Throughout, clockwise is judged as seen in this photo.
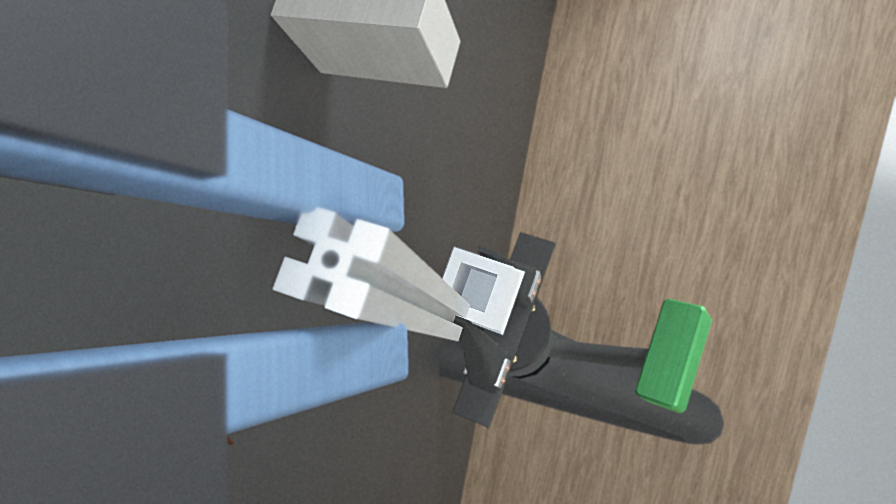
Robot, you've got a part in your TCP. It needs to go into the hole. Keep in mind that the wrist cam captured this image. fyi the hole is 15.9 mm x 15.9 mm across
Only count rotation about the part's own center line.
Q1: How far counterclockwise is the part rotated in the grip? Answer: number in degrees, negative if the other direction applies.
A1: -20

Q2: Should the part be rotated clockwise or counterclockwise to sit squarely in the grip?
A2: counterclockwise
